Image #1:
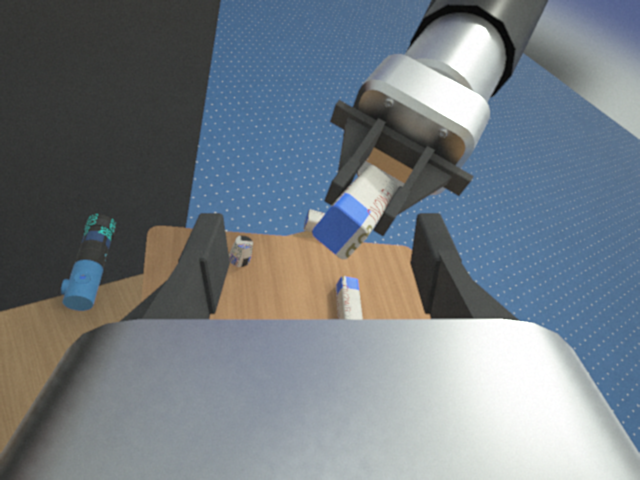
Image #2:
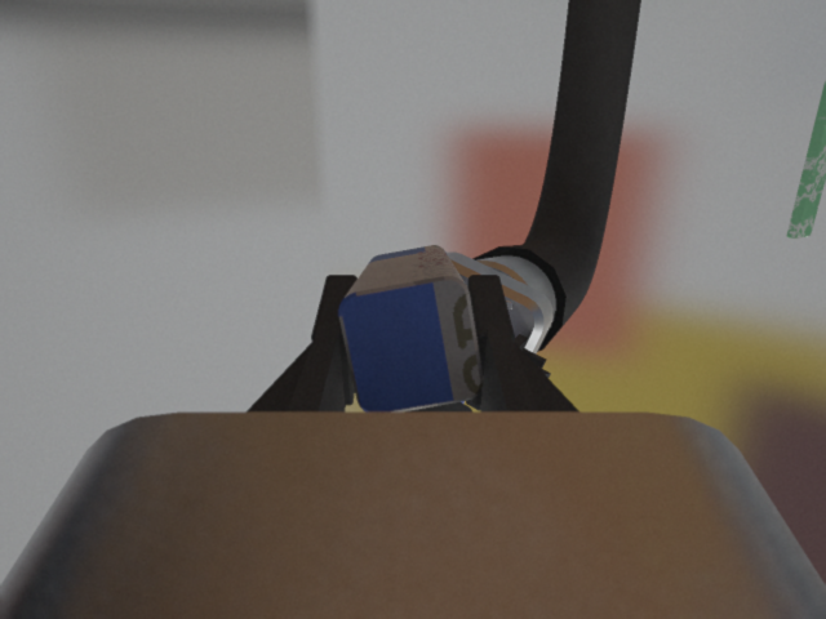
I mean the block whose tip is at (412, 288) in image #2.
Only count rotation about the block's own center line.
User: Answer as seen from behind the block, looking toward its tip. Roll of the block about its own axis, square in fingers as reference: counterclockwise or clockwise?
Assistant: counterclockwise
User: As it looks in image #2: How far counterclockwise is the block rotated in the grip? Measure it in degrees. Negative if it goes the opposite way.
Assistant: 10.3
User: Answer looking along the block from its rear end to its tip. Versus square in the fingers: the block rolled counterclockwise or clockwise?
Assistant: counterclockwise
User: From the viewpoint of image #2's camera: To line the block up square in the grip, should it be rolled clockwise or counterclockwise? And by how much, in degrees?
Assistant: clockwise, 10.3°
